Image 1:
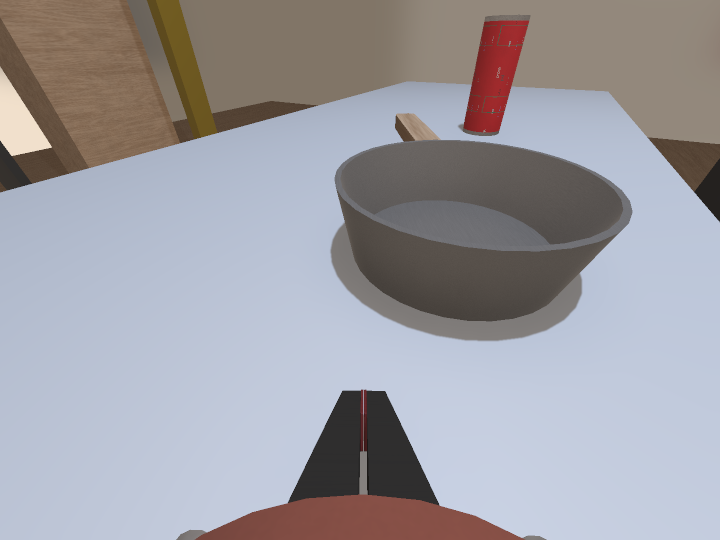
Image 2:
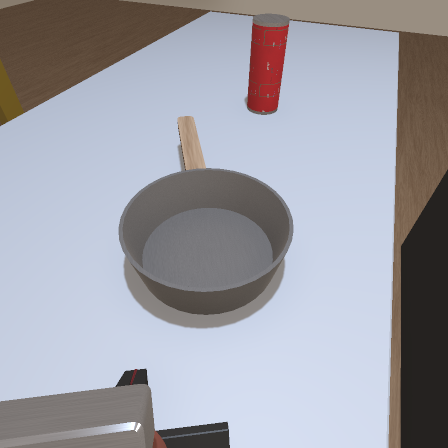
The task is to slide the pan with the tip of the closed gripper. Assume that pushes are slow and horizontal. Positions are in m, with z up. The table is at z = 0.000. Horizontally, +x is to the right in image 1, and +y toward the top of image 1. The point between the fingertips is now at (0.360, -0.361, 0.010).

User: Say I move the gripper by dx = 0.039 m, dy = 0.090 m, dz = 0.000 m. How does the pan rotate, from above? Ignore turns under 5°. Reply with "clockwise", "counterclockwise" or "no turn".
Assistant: no turn
